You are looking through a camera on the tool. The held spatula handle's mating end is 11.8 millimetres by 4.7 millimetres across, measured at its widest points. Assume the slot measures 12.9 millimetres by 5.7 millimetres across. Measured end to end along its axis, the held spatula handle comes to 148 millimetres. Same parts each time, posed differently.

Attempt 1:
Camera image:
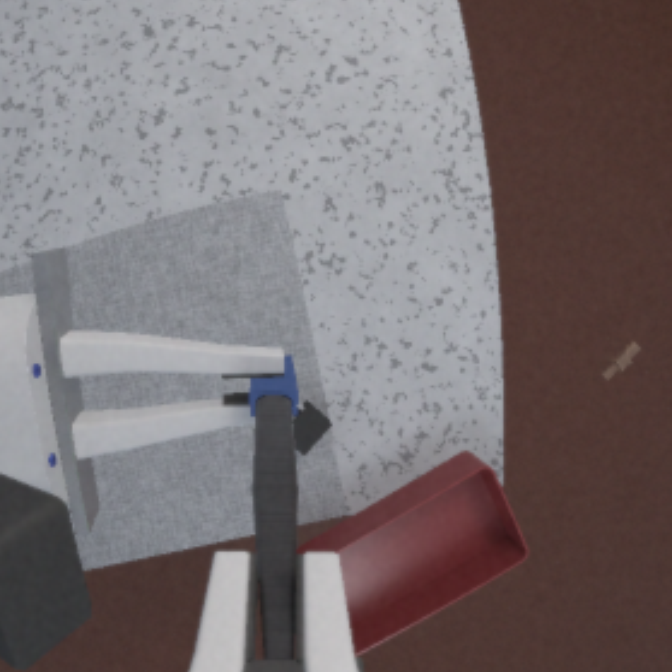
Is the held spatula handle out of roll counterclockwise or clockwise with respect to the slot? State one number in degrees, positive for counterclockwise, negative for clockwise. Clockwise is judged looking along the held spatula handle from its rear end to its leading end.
0

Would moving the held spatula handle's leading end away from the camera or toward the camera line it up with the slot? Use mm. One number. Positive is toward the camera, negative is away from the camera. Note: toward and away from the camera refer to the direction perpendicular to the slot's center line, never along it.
-2

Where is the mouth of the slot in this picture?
(273, 403)

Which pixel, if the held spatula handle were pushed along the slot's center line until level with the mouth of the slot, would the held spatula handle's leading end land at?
(273, 397)

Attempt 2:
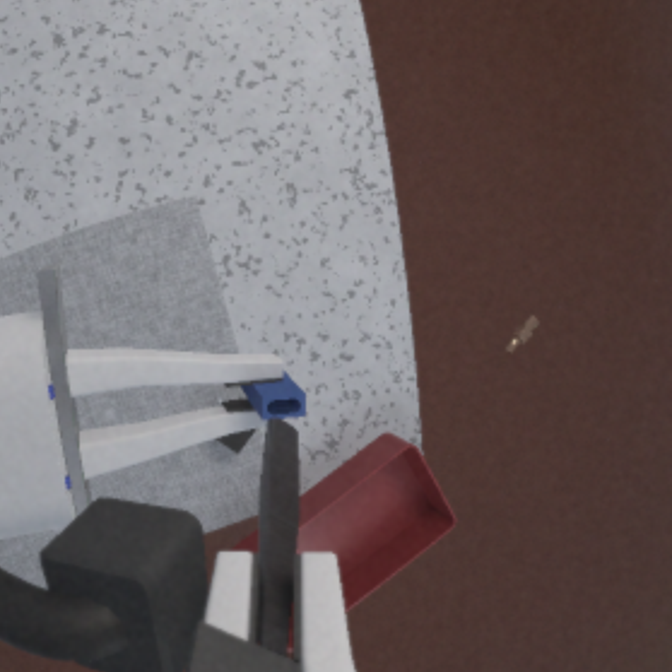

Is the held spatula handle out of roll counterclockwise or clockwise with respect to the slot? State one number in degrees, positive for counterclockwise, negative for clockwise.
-30

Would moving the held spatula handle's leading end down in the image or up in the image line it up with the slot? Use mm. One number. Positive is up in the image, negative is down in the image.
1

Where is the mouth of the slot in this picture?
(284, 406)

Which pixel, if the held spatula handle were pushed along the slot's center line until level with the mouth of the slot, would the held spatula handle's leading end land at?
(273, 411)

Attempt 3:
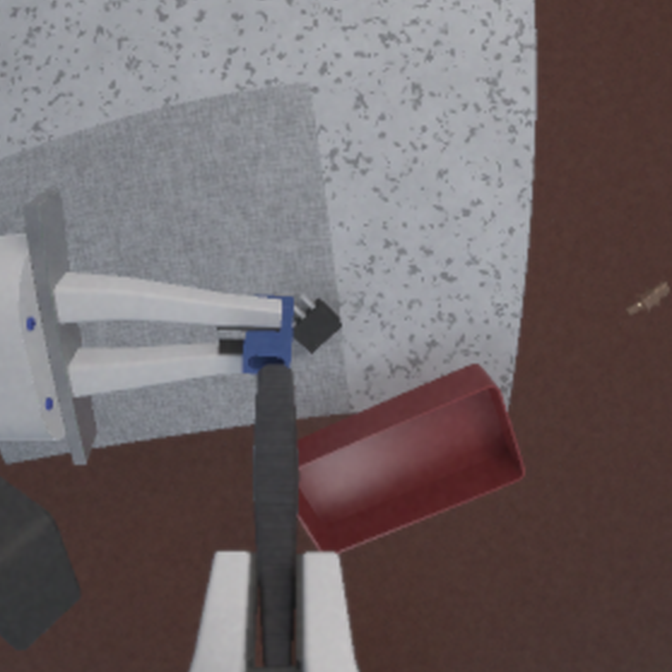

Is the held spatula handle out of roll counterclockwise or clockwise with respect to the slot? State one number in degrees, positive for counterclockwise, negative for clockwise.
3

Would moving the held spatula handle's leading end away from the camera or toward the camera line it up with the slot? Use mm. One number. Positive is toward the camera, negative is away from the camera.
-3

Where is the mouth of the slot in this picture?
(266, 363)

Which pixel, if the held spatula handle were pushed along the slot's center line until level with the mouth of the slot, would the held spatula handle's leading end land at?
(276, 356)

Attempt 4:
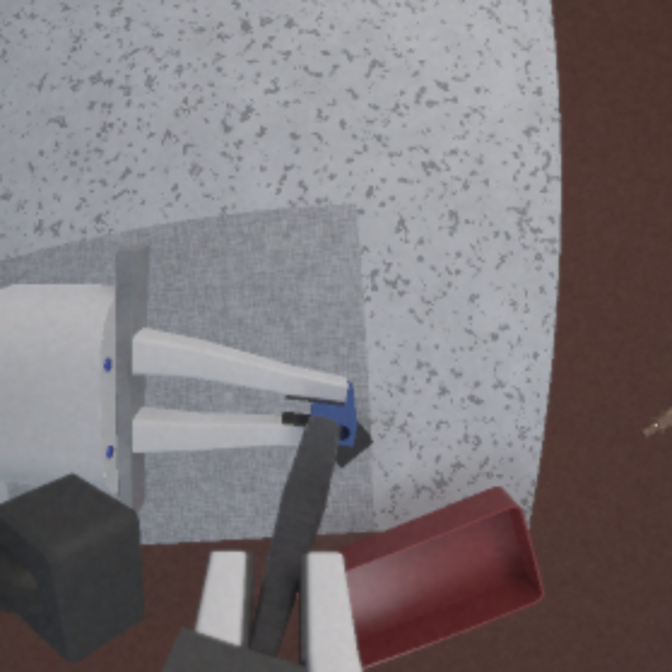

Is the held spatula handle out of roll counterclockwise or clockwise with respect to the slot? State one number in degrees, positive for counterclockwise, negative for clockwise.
-9

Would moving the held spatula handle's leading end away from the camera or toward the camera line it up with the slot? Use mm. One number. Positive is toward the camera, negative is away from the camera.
-6

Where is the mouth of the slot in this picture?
(332, 431)

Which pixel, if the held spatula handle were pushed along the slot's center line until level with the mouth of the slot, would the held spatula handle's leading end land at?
(325, 416)

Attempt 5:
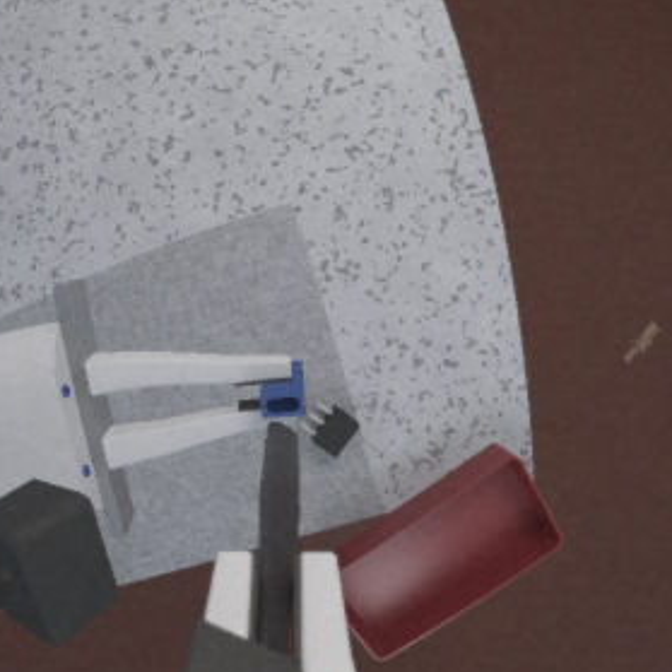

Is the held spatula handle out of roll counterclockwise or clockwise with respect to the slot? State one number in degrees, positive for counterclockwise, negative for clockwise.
-36

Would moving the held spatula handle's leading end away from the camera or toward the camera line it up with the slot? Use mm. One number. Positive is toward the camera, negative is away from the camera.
3

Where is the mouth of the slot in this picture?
(282, 405)

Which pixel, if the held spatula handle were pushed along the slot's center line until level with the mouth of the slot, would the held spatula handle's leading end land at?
(283, 412)

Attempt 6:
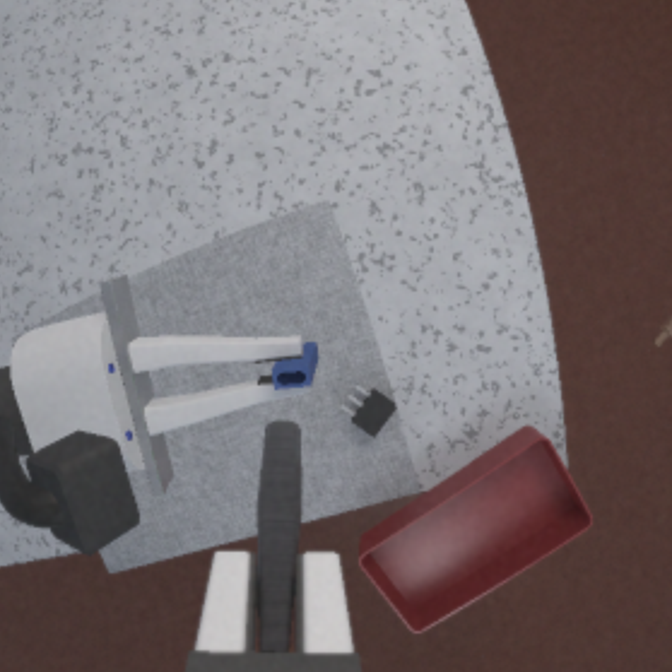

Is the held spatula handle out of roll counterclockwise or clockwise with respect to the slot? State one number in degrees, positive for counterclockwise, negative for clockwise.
-9

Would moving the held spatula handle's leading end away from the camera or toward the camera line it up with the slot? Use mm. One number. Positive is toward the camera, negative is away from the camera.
-2

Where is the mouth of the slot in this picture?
(291, 378)

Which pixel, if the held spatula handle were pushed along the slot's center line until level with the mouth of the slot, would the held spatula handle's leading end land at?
(299, 377)

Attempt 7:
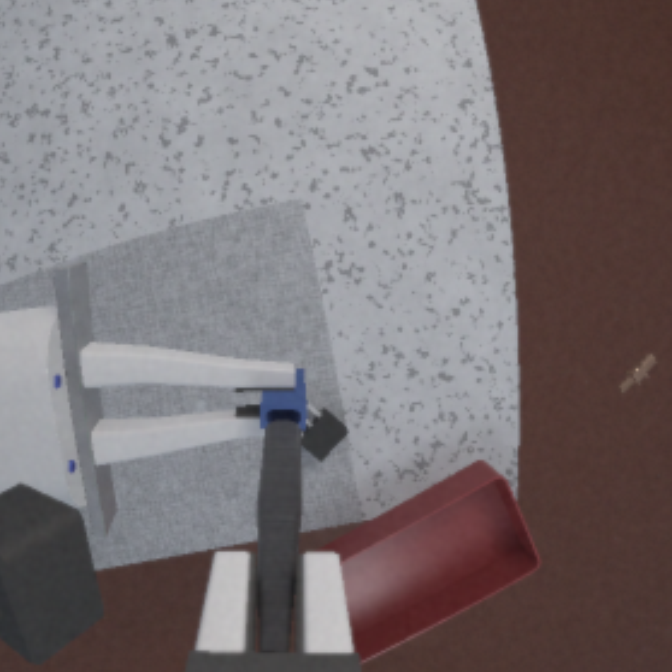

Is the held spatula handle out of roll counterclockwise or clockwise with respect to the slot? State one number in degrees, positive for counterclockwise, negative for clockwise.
0

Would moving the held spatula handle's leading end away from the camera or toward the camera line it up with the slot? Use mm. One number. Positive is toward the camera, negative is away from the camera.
0

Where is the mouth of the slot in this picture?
(283, 417)

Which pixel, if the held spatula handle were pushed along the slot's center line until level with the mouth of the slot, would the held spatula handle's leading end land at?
(283, 417)

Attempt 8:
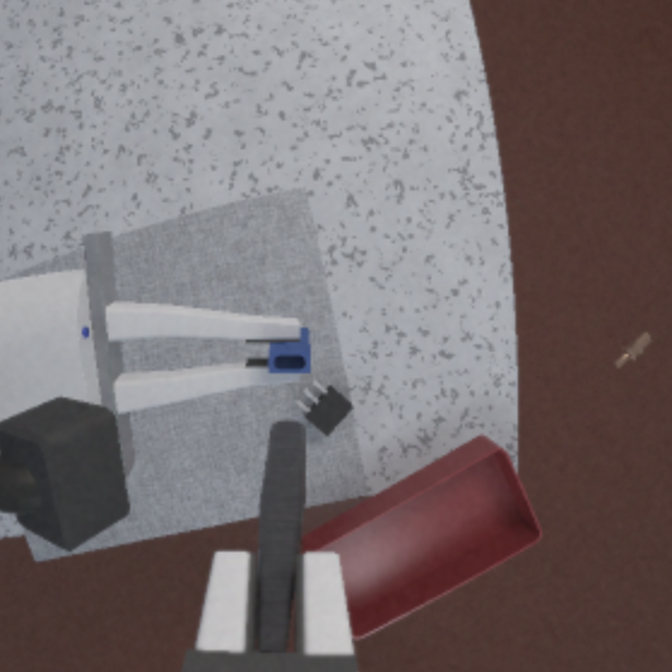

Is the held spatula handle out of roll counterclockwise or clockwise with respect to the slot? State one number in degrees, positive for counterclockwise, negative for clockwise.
-1

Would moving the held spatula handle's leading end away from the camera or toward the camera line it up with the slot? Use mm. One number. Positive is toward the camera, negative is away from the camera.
12

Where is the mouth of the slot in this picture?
(289, 362)

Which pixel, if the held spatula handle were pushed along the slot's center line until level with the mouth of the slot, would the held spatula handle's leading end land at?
(289, 391)
